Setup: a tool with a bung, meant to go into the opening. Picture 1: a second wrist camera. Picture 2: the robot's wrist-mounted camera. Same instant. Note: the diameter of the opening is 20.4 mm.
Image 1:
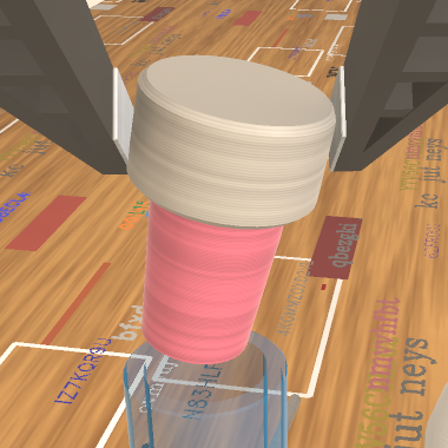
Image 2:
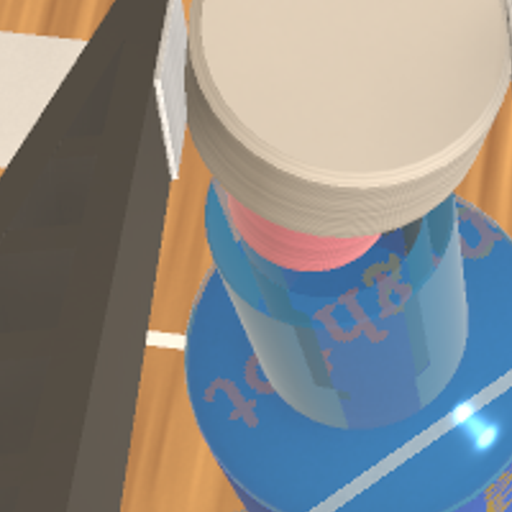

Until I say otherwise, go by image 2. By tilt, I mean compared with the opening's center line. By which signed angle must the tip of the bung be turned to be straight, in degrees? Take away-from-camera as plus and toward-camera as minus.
-4.7°
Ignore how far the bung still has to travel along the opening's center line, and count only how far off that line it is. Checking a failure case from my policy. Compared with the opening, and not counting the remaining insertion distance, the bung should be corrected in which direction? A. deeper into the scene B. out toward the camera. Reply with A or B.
A
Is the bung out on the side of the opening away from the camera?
No
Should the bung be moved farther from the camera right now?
Yes
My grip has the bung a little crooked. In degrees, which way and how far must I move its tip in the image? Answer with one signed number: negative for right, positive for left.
-10.6°
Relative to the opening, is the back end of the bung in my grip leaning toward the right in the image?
Yes
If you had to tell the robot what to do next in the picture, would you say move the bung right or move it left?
I'd say move it right.
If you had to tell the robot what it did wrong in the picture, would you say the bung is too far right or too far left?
I'd say it's too far left.
